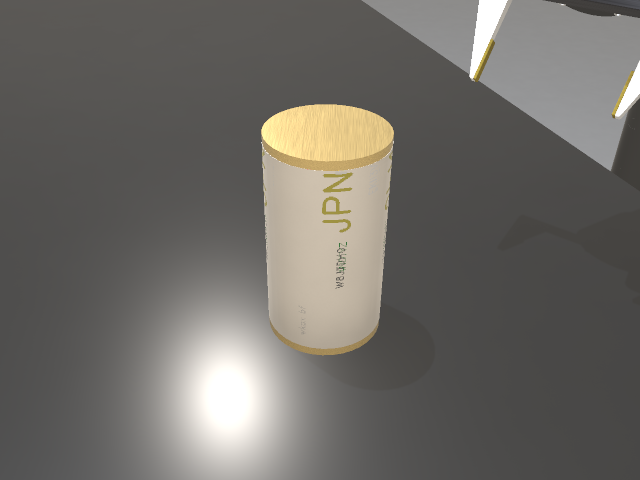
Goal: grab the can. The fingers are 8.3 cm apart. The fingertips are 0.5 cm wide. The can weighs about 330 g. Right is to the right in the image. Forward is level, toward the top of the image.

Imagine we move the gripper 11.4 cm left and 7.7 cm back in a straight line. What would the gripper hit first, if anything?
The can
